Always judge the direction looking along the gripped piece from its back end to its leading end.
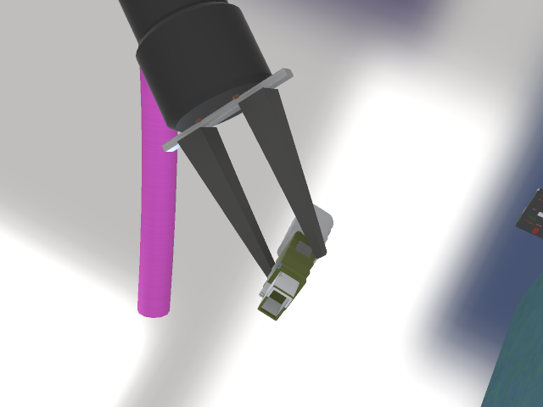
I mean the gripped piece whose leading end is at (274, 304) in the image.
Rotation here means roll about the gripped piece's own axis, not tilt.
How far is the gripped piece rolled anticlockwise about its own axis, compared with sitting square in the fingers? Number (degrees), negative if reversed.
-26
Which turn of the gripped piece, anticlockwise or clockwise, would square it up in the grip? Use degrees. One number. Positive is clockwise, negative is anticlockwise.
-26
